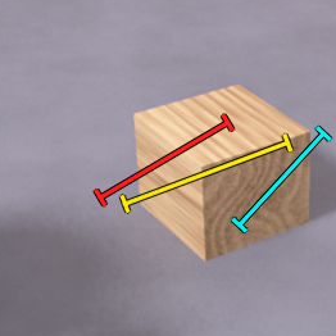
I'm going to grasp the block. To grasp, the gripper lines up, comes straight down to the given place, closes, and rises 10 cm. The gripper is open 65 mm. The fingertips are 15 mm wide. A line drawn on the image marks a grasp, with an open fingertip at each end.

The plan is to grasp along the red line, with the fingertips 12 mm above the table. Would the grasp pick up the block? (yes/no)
no
